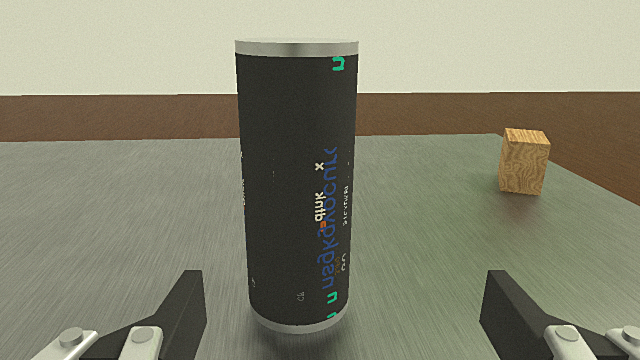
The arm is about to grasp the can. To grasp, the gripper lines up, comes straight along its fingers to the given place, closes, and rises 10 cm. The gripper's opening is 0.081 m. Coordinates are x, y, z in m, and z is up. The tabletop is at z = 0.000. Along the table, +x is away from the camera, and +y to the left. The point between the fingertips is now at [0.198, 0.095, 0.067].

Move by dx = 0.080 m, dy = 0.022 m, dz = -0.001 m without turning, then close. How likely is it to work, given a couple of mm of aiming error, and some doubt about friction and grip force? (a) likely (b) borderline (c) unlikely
a

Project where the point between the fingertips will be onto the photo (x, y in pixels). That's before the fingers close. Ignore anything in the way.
[287, 192]

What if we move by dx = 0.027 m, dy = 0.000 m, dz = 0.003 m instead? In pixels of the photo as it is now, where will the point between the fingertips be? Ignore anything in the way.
[341, 242]

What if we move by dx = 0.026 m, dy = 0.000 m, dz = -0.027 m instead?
[338, 315]

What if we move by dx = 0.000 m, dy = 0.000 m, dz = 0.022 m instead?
[347, 229]

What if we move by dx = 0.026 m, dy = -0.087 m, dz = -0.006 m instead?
[587, 270]

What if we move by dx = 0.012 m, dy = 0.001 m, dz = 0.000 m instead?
[338, 273]
